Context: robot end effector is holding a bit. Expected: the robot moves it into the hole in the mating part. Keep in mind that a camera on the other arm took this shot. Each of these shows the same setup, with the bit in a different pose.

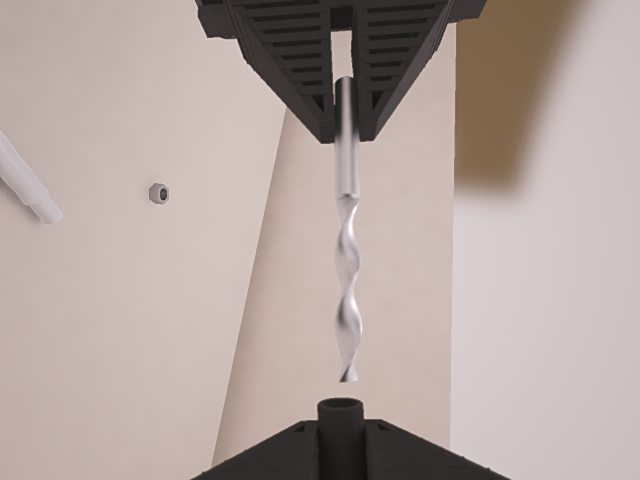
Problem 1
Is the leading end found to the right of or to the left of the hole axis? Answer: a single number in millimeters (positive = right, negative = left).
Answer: 3

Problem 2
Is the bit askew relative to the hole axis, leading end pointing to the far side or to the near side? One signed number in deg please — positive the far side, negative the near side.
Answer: 1

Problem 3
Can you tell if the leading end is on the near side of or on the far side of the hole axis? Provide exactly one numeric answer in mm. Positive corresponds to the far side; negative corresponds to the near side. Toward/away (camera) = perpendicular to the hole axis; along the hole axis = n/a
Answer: -4

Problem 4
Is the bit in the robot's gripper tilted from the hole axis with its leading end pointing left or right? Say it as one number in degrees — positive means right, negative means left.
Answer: -3

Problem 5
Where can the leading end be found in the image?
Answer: (348, 380)

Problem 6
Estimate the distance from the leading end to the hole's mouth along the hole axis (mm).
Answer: 7 mm

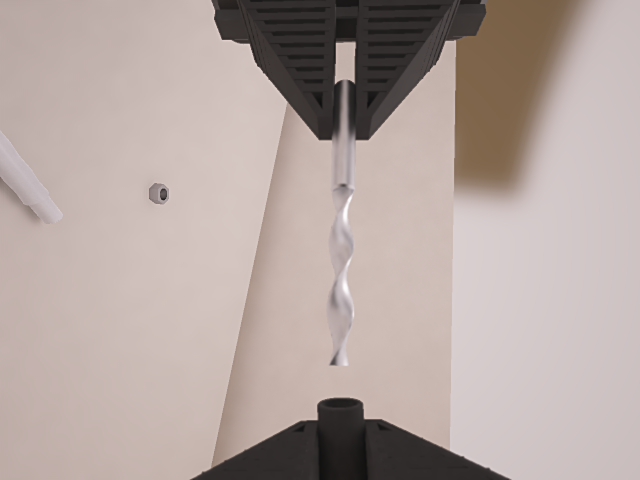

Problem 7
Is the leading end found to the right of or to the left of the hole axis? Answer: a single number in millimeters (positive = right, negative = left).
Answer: 0

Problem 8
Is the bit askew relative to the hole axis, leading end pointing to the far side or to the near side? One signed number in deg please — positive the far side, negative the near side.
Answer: -4

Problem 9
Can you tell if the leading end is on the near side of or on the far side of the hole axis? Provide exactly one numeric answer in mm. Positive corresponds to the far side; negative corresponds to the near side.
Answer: -6

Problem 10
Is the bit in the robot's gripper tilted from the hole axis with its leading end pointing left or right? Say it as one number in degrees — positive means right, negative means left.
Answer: -4

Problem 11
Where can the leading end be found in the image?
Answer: (338, 365)

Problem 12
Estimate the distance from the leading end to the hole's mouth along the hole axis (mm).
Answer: 11 mm

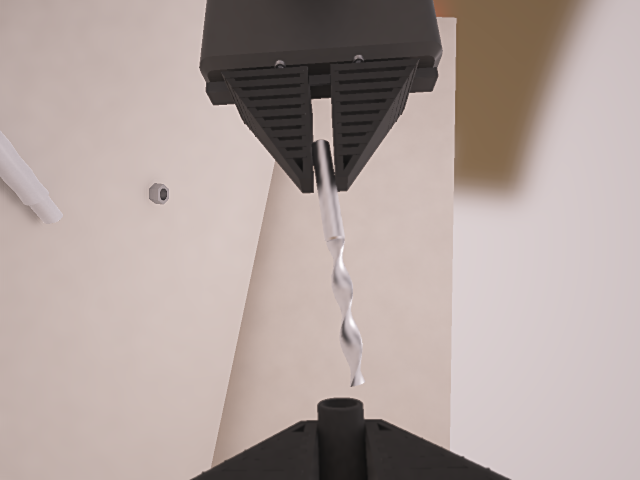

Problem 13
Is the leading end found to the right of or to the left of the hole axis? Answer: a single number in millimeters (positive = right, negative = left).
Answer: 6

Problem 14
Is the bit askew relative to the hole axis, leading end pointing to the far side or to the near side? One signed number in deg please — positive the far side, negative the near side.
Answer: 1

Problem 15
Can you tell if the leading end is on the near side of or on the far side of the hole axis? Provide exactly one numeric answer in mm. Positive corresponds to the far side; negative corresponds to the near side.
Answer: 23

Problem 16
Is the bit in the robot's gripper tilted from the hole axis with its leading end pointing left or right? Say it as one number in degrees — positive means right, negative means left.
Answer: 6

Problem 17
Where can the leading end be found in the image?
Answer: (357, 383)

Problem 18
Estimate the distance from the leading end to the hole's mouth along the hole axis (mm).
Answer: 1 mm

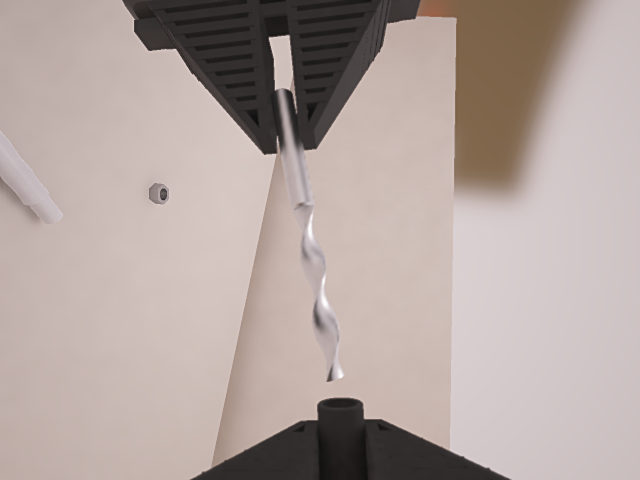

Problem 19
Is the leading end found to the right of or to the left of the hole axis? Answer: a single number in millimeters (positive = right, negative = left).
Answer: -1

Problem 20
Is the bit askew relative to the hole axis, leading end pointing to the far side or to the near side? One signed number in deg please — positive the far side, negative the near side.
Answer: 3

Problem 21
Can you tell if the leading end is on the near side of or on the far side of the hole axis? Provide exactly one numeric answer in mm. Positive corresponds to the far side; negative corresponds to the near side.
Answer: 1

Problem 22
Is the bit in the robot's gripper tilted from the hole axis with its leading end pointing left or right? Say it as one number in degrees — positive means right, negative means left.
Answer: 9

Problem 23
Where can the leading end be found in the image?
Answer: (335, 377)

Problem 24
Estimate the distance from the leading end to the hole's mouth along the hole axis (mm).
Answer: 7 mm
